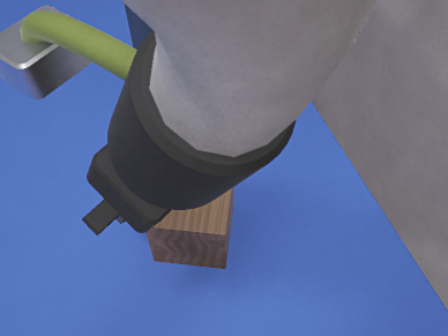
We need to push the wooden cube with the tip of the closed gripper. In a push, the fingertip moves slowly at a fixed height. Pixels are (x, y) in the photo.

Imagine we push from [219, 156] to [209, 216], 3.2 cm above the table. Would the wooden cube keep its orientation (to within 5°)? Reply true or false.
false
